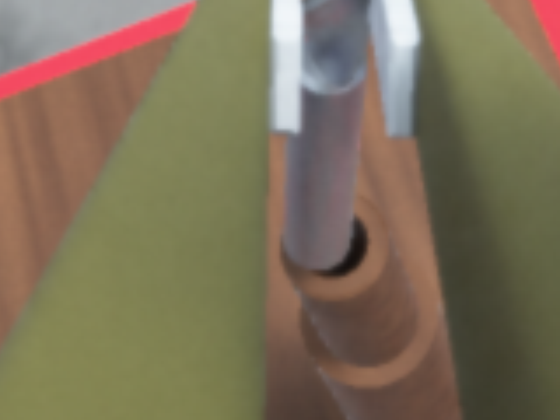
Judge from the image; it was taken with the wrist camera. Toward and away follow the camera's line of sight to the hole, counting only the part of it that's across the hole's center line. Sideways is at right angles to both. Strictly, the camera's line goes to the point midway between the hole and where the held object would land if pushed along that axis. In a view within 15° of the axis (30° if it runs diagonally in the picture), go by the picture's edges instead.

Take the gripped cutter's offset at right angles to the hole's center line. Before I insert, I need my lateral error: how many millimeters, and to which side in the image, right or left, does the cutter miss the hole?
1 mm, left
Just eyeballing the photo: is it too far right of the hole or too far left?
It's too far left.
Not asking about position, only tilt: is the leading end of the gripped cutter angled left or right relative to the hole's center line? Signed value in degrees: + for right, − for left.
-14
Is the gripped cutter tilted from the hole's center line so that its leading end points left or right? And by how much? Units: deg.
Left, 14°
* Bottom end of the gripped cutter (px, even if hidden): (316, 240)
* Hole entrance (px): (333, 242)
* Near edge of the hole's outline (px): (349, 274)
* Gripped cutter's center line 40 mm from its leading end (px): (331, 22)
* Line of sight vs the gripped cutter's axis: 26°
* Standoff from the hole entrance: 2 mm
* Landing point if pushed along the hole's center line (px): (320, 249)
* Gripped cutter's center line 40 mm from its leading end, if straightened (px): (223, 57)
